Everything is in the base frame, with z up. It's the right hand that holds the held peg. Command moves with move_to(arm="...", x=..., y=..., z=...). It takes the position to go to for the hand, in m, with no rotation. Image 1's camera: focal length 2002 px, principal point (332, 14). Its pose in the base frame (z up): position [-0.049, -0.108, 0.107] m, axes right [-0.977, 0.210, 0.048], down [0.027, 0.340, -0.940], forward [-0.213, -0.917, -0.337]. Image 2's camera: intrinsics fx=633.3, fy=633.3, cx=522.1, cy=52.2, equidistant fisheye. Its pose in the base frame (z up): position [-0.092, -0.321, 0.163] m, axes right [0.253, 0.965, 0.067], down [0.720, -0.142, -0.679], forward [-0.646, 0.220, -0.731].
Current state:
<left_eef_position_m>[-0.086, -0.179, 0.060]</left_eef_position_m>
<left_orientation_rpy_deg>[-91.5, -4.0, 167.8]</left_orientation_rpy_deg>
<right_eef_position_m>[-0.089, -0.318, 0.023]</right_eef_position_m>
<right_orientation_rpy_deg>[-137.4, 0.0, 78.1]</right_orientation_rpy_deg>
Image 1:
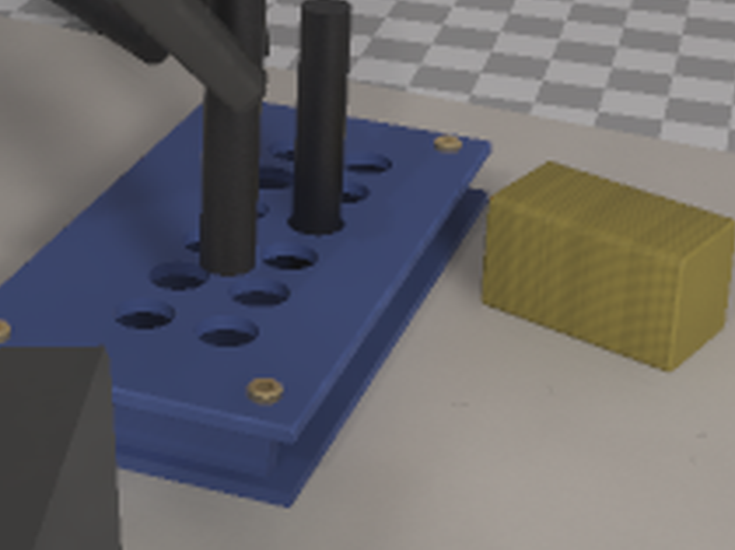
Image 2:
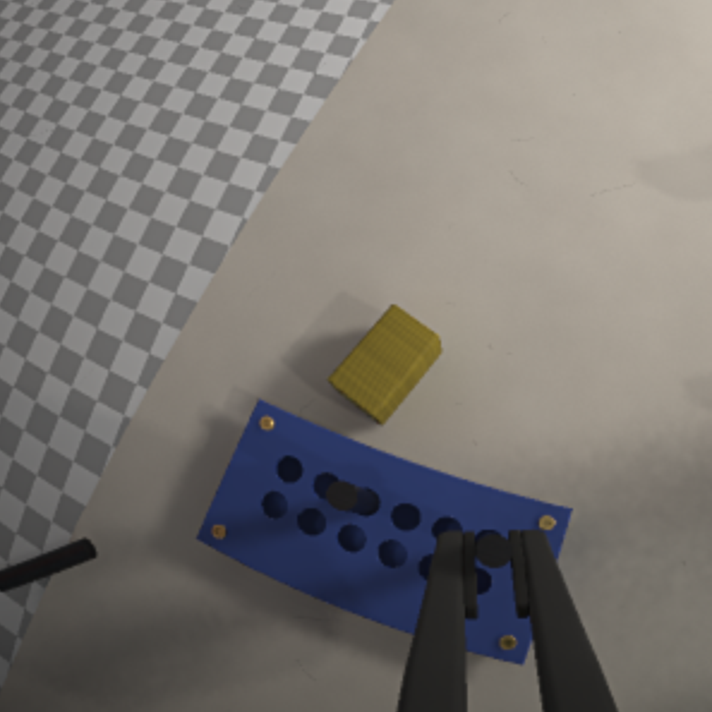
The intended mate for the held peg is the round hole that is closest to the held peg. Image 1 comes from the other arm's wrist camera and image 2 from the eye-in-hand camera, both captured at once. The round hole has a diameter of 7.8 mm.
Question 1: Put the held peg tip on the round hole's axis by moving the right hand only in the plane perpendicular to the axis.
move_to(arm="right", x=-0.089, y=-0.318, z=0.023)
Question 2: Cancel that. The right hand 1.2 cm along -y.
move_to(arm="right", x=-0.089, y=-0.330, z=0.023)
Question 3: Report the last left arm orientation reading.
[-91.5, -4.0, 167.8]
